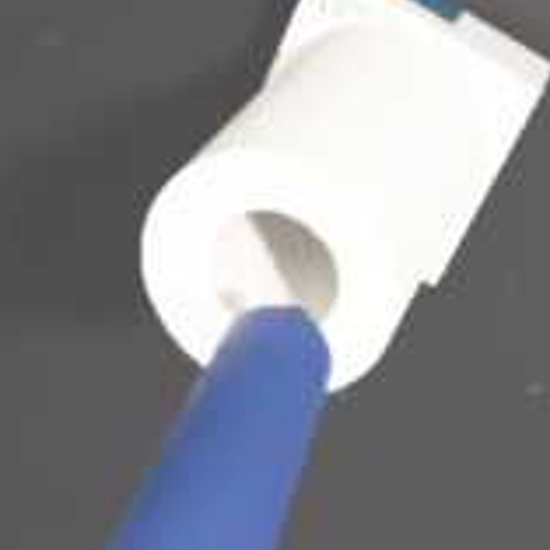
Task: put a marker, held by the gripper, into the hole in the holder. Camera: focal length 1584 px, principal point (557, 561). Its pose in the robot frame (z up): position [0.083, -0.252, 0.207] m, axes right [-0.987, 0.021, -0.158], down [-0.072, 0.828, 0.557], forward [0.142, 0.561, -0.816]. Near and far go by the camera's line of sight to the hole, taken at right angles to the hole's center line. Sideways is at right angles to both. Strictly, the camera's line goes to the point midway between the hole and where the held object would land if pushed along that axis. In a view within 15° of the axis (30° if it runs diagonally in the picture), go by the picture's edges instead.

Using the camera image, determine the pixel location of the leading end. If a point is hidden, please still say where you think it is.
(298, 308)

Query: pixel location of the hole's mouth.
(269, 279)

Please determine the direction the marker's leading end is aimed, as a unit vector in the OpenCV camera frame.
[0.01, -0.49, 0.87]

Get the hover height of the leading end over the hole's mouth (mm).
6.4 mm

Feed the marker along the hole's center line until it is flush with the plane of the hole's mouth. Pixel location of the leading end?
(316, 282)

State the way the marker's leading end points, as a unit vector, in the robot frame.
[0.15, 0.08, -0.99]

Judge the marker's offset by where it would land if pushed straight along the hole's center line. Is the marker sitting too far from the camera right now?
No

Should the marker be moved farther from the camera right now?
Yes

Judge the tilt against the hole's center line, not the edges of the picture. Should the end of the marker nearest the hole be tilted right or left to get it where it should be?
right

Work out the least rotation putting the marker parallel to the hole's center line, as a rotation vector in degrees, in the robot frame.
[-5, 9, 0]

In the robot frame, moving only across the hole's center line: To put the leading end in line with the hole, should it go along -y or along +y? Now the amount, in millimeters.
-y, 0.1 mm

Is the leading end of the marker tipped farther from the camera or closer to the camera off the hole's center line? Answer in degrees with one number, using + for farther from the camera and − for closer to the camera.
9.1
